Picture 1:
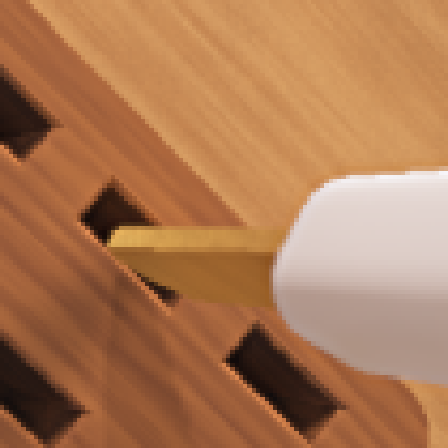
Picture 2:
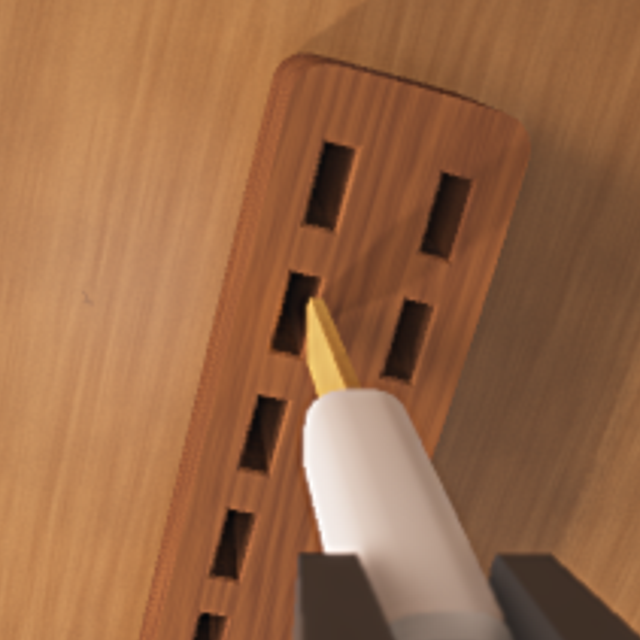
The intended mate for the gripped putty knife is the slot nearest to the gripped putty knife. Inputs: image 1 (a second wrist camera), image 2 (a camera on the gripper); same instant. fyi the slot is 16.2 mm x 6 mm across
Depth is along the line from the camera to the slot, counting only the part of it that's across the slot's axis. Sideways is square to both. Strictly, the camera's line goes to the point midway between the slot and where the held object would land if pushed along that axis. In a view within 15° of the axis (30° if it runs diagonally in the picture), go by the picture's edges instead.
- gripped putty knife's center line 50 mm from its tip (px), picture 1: (318, 274)
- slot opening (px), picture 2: (296, 315)
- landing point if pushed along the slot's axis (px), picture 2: (309, 317)
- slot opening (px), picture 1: (142, 247)
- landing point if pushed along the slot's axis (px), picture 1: (129, 264)
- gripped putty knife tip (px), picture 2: (310, 319)
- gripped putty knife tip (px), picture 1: (133, 264)

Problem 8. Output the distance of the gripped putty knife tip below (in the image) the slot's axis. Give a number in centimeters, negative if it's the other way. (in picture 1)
+0.2

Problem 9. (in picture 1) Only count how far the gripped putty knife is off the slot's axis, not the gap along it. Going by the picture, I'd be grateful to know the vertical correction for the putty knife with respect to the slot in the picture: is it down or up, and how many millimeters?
Up, 2 mm
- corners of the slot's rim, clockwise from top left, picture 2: (291, 271), (322, 279), (301, 357), (270, 350)
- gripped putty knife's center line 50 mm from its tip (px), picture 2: (347, 418)
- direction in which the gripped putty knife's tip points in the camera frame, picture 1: [-0.43, -0.01, 0.90]

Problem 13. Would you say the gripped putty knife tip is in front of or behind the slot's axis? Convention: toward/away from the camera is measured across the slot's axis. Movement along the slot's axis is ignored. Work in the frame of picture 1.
in front
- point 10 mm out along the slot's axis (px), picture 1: (172, 247)

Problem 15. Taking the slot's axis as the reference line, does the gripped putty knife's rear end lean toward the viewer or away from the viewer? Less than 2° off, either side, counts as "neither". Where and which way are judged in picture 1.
neither
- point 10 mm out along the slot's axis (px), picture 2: (301, 330)

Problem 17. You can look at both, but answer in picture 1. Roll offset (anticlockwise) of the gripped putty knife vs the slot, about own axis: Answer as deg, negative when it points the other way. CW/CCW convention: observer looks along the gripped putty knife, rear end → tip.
+13

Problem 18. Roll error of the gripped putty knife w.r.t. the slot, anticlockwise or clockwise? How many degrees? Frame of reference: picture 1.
anticlockwise, 13°
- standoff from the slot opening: 0.1 cm
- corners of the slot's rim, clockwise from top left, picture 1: (112, 182), (204, 274), (172, 310), (79, 219)
